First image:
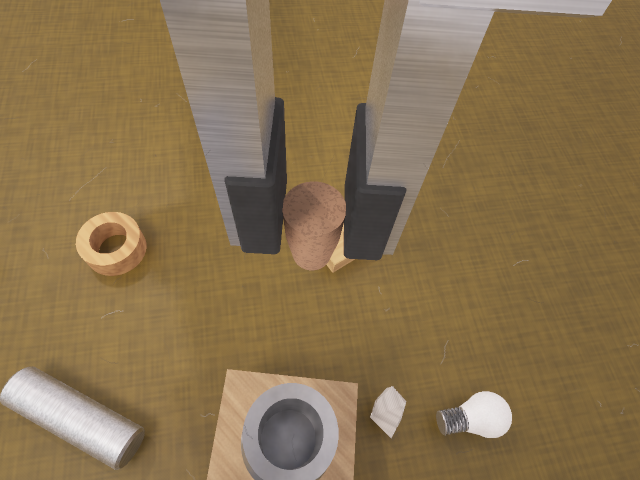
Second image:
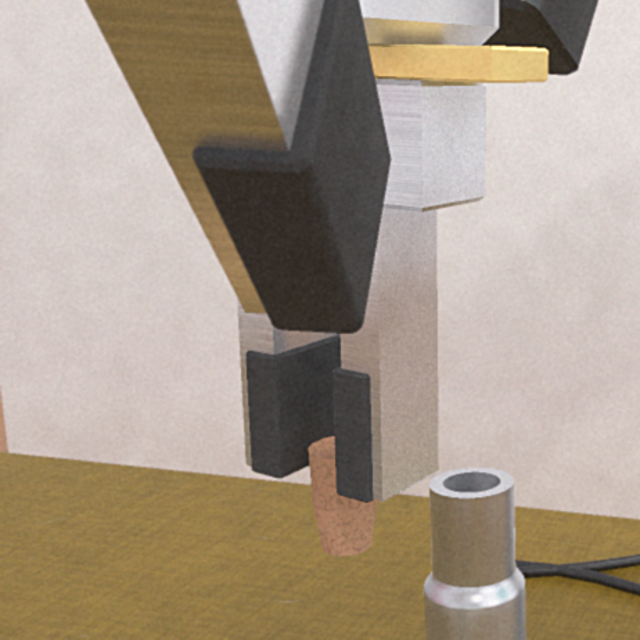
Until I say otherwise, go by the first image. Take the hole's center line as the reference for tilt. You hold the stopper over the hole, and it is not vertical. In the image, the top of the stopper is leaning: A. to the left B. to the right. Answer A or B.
A

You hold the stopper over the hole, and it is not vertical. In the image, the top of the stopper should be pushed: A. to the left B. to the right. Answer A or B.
B

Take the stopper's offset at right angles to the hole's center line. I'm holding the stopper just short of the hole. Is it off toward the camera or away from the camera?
It's off away from the camera.
